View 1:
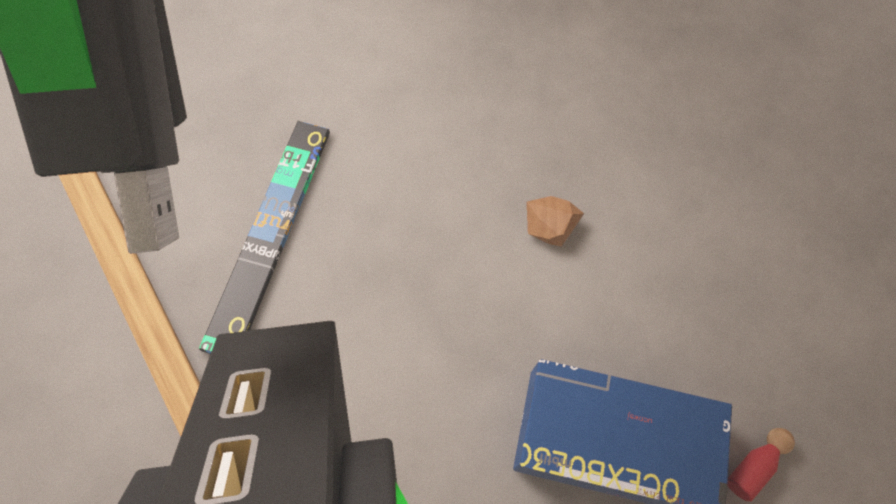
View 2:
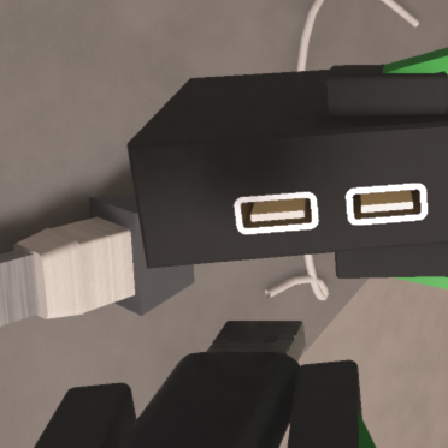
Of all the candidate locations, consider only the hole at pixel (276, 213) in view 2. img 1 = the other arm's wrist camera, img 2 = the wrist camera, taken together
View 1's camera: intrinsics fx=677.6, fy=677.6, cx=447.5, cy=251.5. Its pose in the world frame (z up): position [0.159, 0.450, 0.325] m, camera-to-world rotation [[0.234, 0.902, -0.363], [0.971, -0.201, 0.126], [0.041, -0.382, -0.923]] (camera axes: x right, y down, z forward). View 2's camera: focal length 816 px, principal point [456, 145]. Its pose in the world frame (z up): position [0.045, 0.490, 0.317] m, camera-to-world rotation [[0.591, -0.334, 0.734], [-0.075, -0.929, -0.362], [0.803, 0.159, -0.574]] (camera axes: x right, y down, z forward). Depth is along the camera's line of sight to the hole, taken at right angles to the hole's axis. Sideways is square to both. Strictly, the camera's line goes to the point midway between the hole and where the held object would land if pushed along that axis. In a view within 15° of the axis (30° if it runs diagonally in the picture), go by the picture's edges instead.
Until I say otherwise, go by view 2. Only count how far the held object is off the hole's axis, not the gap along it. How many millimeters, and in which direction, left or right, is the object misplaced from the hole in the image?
3 mm, right

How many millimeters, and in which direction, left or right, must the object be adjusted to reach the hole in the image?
3 mm, left

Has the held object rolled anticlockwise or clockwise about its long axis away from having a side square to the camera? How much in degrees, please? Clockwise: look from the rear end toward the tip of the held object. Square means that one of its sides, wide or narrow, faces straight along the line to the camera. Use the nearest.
32.4° anticlockwise

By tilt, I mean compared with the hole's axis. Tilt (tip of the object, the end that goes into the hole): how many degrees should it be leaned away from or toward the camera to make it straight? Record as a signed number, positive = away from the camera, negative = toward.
3.3°

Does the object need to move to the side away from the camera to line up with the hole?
No

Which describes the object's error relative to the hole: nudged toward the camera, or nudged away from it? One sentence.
It's nudged away from the camera.

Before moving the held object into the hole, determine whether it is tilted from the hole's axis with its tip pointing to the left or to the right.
right
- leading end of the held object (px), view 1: [155, 246]
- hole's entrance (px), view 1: [246, 391]
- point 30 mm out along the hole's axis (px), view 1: [213, 226]
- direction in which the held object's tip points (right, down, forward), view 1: [0.09, 0.98, 0.18]
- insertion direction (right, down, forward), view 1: [0.06, 0.93, 0.36]
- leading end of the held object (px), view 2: [266, 332]
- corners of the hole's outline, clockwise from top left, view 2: [239, 202], [310, 197], [313, 223], [243, 229]
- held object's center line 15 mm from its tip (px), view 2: [234, 388]
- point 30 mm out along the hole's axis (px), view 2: [258, 285]
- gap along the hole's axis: 28 mm
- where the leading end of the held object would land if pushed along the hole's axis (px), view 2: [281, 258]
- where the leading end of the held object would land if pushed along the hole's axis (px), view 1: [191, 399]
